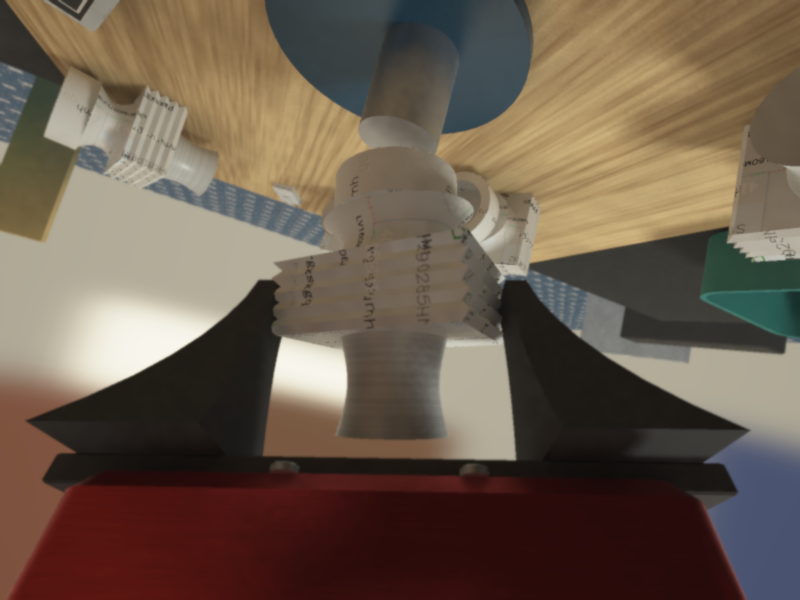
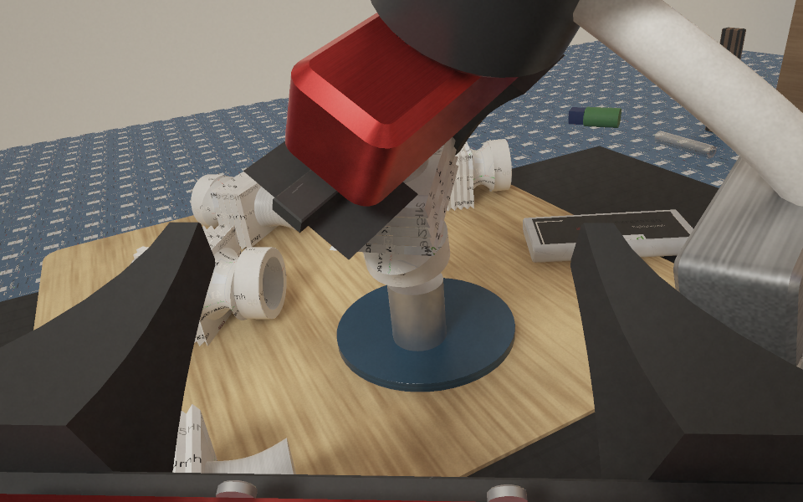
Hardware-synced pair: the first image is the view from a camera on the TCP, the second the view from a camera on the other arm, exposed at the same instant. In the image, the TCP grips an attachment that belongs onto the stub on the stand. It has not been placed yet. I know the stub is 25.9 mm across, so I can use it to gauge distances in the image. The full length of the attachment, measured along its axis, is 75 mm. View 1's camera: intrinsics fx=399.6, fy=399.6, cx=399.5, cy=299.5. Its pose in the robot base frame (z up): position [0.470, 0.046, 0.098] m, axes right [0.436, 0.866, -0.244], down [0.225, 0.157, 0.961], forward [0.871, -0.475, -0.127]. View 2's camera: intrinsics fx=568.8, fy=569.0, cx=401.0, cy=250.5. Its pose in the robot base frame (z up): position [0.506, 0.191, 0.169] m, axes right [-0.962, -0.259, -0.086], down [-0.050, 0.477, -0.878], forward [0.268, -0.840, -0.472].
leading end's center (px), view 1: (396, 183)
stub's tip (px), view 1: (397, 141)
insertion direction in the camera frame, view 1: [0.24, -0.96, 0.13]
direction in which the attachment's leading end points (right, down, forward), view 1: [0.01, -0.97, 0.25]
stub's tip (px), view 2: (414, 279)
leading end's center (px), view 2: (407, 256)
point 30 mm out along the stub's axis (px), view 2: (409, 220)
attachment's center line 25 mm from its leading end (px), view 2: (399, 213)
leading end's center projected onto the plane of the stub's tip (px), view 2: (410, 282)
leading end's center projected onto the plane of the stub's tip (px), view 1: (406, 143)

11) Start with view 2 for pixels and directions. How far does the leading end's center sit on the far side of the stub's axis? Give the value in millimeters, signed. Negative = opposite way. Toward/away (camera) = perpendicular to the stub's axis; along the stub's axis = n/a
-2.0

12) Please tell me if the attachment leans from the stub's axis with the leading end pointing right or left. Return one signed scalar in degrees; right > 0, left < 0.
+4

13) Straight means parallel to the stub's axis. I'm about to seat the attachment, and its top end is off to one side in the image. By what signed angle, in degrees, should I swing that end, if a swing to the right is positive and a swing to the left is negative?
4°

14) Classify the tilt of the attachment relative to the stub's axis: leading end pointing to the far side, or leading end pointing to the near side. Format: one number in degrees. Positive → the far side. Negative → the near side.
+15

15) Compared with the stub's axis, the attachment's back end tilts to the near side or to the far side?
near side

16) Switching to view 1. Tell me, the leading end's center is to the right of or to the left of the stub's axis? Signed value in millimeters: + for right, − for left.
+3.0

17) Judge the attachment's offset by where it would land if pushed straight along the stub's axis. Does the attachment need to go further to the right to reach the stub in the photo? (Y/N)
N
